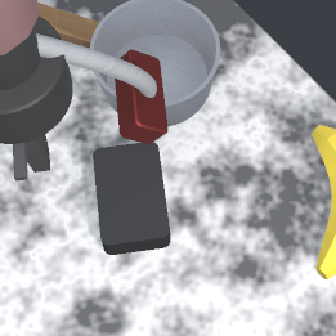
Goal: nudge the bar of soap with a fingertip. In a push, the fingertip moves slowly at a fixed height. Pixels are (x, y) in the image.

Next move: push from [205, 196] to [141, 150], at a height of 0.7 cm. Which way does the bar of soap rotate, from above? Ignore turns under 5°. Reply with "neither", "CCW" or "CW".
CCW
